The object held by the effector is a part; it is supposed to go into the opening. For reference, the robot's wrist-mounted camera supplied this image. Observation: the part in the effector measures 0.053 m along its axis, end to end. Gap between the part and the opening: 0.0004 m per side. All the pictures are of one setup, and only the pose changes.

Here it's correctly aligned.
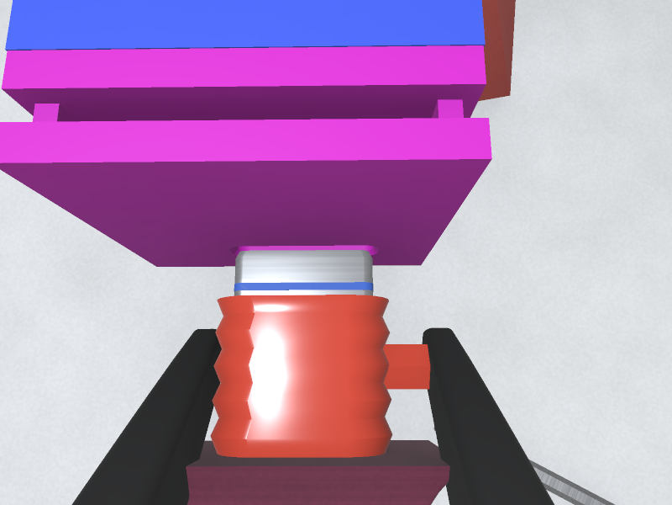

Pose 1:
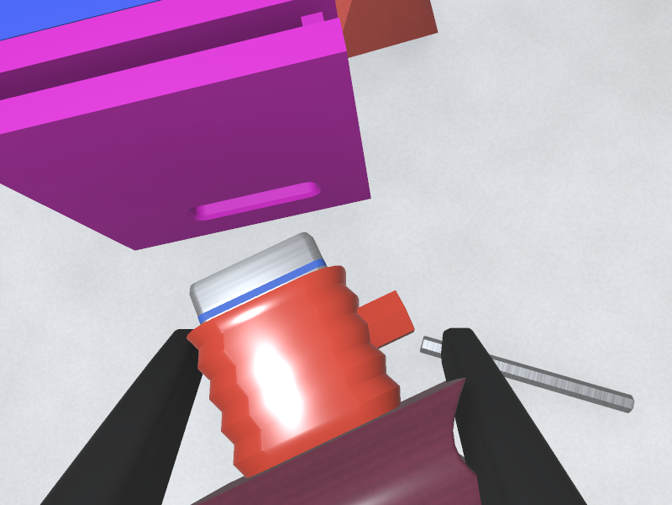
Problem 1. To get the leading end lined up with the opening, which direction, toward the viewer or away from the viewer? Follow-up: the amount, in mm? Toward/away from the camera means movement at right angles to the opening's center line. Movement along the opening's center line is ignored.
4.9 mm away
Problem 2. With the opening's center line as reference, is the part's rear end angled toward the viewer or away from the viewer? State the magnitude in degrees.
3 degrees toward
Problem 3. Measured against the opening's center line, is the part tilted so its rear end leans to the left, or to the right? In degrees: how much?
13 degrees right
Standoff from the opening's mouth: 13.7 mm

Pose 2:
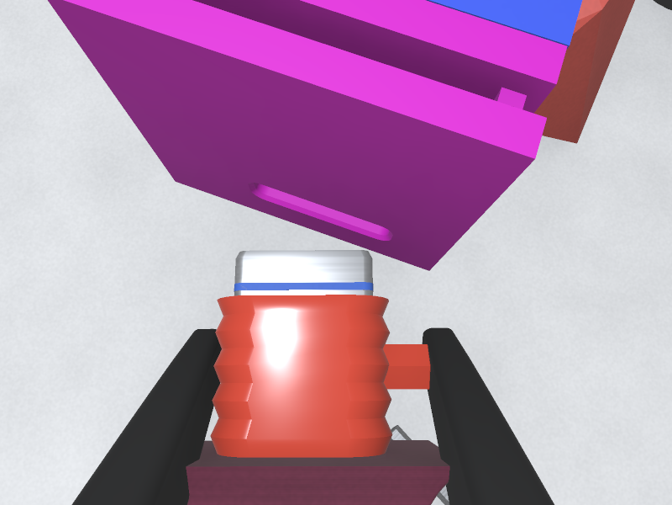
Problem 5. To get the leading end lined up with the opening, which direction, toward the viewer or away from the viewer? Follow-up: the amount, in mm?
4.6 mm toward
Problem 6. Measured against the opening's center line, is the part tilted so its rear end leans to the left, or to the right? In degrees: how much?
20 degrees right
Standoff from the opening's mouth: 7.3 mm

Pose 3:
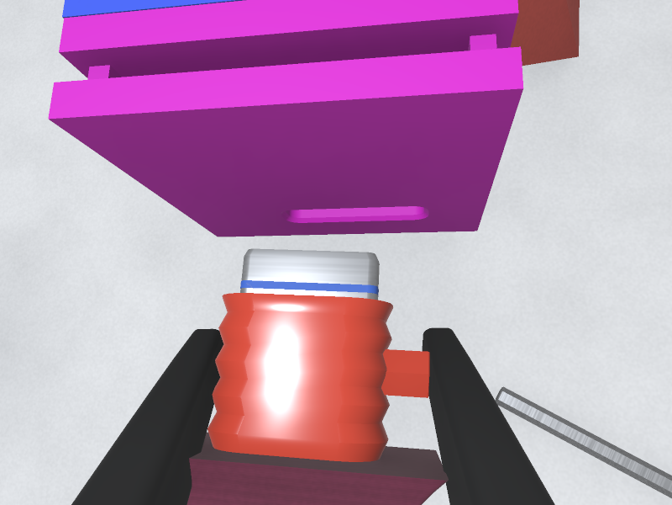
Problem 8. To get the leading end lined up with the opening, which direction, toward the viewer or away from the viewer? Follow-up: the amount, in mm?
1.1 mm toward
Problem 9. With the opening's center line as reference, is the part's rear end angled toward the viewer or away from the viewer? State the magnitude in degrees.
0 degrees
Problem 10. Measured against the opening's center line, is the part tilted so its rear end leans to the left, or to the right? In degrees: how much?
2 degrees left
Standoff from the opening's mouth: 7.5 mm

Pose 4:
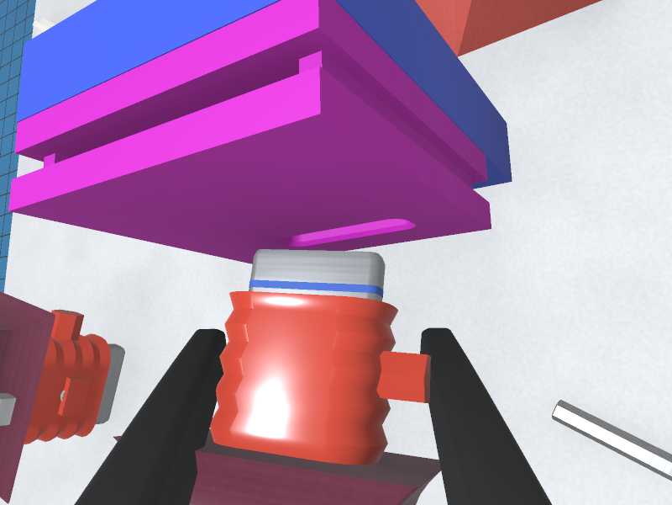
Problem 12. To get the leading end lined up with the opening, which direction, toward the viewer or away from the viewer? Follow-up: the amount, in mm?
2.8 mm toward
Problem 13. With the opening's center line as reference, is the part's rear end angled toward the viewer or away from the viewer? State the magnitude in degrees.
2 degrees toward
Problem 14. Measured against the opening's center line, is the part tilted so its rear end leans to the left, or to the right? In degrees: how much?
7 degrees left
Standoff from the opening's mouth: 3.1 mm

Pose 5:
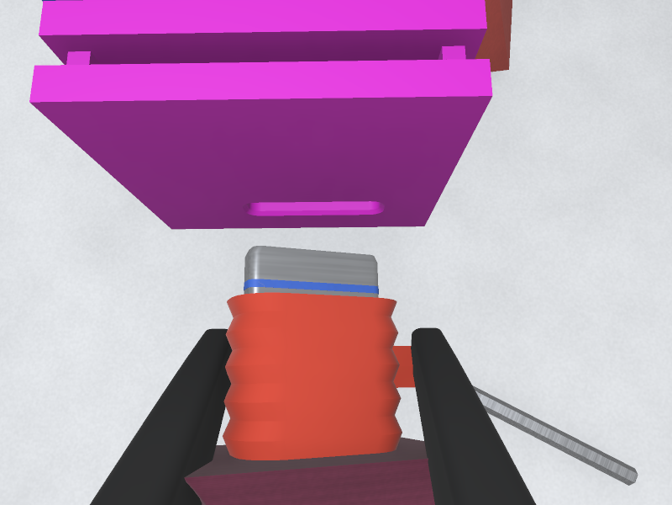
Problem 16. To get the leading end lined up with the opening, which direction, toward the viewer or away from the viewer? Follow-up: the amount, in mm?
3.1 mm away
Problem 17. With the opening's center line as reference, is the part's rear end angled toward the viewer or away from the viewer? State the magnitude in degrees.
0 degrees
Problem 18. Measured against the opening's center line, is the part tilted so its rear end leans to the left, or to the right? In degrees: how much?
0 degrees
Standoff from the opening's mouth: 9.9 mm

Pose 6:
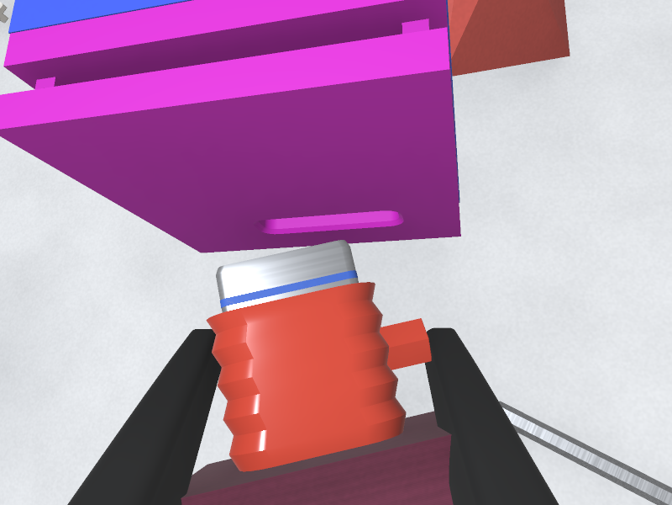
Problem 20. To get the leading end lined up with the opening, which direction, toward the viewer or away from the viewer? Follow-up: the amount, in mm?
3.7 mm toward
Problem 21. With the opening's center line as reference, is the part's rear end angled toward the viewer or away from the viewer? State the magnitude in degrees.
3 degrees away
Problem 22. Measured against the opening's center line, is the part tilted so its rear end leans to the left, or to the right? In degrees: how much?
13 degrees right
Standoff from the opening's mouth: 5.5 mm

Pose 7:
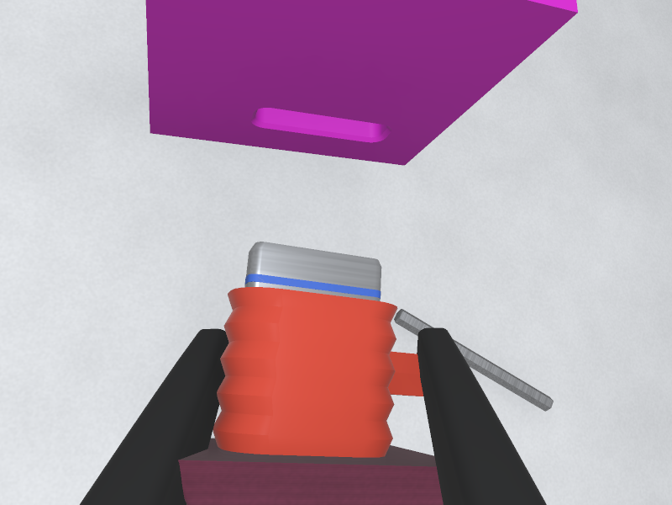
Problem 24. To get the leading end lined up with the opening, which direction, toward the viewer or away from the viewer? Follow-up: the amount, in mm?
1.8 mm toward
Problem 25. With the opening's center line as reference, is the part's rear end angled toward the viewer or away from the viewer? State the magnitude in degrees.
1 degree toward
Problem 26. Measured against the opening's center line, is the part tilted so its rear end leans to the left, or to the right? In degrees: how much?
4 degrees left
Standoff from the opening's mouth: 25.4 mm
